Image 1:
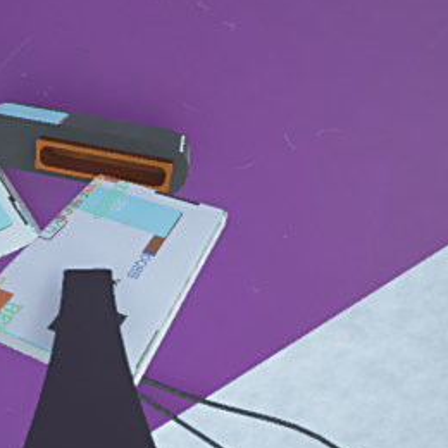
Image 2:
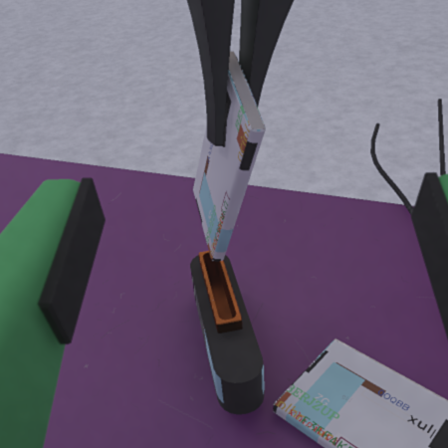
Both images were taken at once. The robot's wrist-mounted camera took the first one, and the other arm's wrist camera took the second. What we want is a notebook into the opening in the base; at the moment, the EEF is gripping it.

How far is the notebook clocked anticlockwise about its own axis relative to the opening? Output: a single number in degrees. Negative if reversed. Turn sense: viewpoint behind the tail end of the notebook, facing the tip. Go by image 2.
+3

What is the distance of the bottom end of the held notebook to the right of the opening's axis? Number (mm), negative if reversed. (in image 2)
-2.4

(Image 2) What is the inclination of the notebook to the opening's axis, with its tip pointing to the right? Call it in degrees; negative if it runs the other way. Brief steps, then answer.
Tip at (207, 222)
50 mm back along its center line: (224, 158)
If it were straight, that would be at (199, 145)
The difference has a component of 23.2 px to the right
At about 1.91 px/mm, that's 23.2 / 1.91 = 12.1 mm
Its tail end leans asin(12.1 / 50) = 14° that way, so its tip points to the left
=> -14

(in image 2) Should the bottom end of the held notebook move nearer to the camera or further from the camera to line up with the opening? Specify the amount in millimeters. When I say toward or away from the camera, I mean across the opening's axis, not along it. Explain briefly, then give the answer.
Image 2: tip at (207, 222), opening at (218, 283)
Image 1: tip at (158, 198), opening at (101, 166)
Let g be the gap along the axis, d the offset away from image 2's camera, and s the offset to the right in image 2
s ≈ -2.4 mm
In image 2 it looks 36.4 mm out along the axis: 0.75 g + 0.66 d = 36.4
In image 1 it looks 27.1 mm across the axis (right is positive): 0.96 d + 0.26 s = 27.1
Solving: g = 23.1 mm, d = 28.9 mm
=> 28.9 mm nearer

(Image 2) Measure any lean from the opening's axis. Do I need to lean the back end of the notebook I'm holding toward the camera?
No.

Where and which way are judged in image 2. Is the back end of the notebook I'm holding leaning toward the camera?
Yes.
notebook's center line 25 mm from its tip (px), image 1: (133, 230)
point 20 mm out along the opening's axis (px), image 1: (93, 181)
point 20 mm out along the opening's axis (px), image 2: (215, 256)
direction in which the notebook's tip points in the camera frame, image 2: [-0.19, 0.59, 0.79]
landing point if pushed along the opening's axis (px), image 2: (211, 253)
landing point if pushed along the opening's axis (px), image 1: (162, 179)
